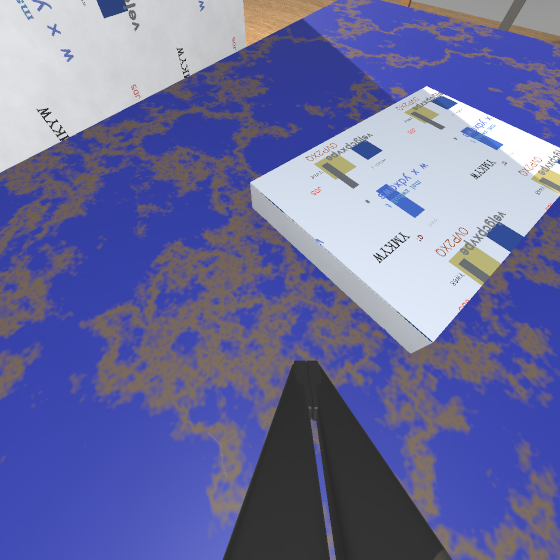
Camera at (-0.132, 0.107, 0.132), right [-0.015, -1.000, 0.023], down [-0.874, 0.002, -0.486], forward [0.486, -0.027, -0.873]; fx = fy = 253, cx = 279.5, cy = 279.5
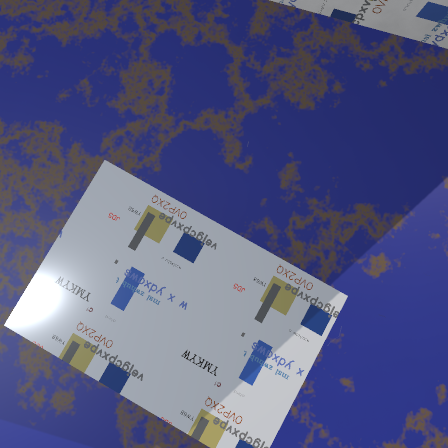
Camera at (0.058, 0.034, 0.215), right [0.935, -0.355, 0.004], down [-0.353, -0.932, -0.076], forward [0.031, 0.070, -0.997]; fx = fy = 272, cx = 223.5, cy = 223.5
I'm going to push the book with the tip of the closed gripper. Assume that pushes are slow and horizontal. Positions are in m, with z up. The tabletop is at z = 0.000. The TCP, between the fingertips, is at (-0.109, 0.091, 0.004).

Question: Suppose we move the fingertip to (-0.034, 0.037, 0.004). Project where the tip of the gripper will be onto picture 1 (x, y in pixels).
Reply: (384, 243)

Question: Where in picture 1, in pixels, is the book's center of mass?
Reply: (420, 184)

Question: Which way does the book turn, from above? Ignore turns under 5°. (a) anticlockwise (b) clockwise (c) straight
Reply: c

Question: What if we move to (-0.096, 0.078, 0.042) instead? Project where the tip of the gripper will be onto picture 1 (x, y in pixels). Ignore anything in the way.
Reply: (347, 311)

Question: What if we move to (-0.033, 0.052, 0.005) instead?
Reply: (360, 240)

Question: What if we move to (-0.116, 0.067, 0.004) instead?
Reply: (358, 381)

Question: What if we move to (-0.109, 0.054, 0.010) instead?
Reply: (386, 362)
